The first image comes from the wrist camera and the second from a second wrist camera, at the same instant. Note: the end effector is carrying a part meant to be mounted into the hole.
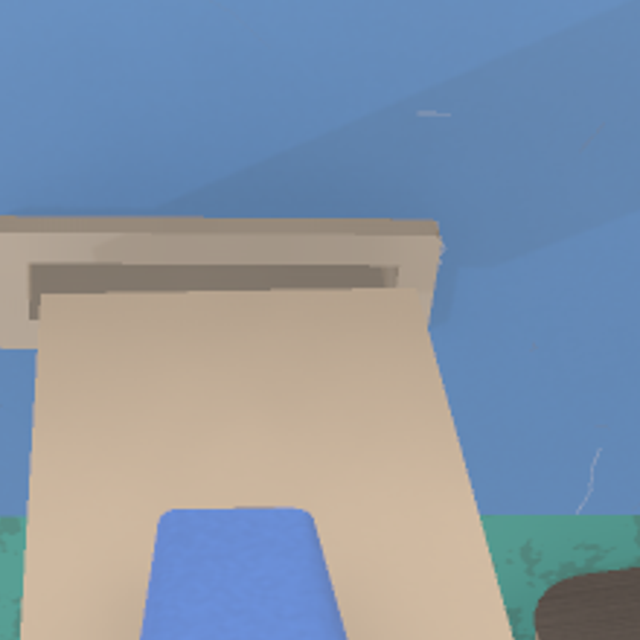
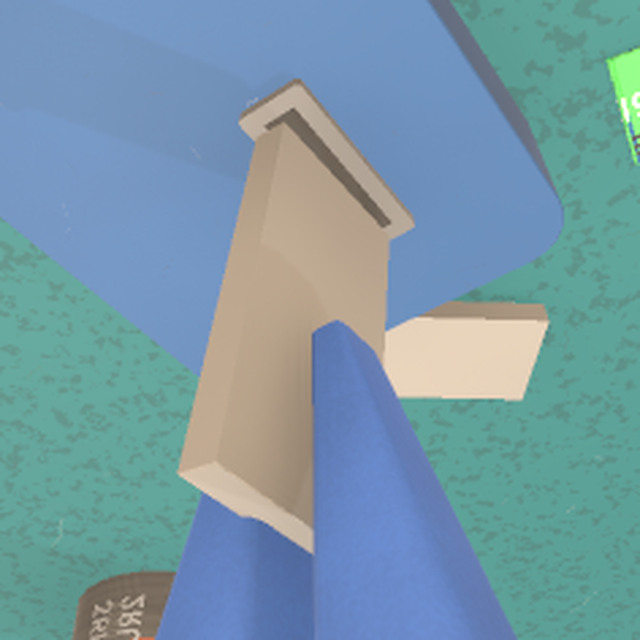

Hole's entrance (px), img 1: [213, 293]
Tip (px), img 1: [228, 320]
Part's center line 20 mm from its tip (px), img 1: [243, 457]
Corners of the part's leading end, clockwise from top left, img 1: [40, 293], [415, 286], [410, 346], [43, 353]
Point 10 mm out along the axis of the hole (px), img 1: [218, 368]
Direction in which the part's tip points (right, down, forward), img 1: [-0.06, -0.52, 0.85]
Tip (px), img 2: [326, 188]
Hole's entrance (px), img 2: [331, 176]
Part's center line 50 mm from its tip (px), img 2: [295, 424]
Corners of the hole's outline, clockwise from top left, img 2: [264, 125], [294, 107], [392, 223], [364, 238]
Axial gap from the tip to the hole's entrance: 4 mm
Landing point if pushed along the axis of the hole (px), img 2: [325, 174]
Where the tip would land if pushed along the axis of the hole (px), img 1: [226, 288]
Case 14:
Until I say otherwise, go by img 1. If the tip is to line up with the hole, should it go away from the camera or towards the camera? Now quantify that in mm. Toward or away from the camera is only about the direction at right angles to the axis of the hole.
0 mm
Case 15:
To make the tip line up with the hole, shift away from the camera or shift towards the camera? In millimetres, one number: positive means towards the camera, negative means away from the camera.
0
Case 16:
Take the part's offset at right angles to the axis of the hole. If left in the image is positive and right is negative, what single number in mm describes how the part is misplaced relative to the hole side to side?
-1 mm
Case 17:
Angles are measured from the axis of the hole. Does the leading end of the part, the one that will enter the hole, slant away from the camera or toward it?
away
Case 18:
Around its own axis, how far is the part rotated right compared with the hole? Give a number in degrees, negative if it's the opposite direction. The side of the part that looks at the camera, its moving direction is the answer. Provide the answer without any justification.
-2
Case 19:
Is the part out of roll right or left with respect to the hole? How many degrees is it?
Left, 2 degrees
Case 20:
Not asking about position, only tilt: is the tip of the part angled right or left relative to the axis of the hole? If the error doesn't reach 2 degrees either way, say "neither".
neither
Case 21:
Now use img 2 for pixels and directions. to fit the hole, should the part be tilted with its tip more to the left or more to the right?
left
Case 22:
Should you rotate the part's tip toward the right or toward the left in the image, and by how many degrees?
Toward the left, 7°
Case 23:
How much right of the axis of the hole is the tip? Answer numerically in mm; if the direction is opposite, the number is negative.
-1
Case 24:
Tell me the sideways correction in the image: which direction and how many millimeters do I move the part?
Right, 1 mm
